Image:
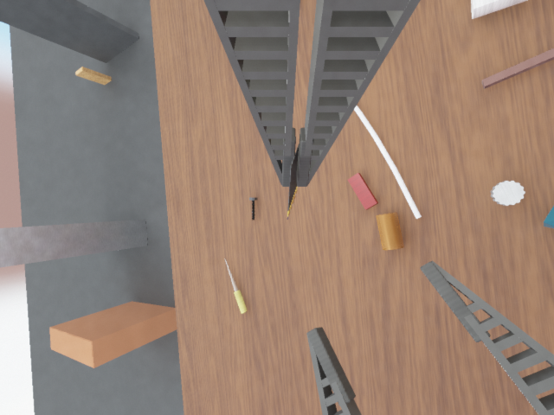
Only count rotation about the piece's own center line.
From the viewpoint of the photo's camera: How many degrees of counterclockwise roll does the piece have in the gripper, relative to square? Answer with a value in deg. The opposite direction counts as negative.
-17

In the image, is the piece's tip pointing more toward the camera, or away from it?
Away
